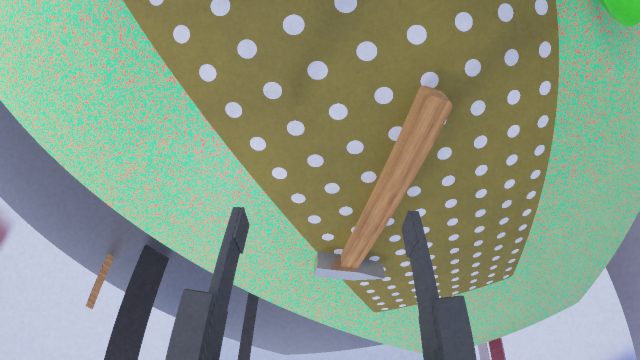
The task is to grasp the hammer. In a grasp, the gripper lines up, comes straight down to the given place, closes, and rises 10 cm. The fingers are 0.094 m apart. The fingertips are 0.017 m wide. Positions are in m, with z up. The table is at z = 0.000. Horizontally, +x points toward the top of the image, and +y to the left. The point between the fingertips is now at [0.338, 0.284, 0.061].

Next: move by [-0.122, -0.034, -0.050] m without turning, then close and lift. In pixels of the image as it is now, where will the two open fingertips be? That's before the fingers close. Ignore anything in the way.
[312, 253] and [399, 253]

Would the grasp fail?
No

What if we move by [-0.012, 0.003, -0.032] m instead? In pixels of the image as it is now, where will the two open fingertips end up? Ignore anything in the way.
[255, 192] and [388, 195]

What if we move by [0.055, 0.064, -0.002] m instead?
[126, 142] and [289, 137]
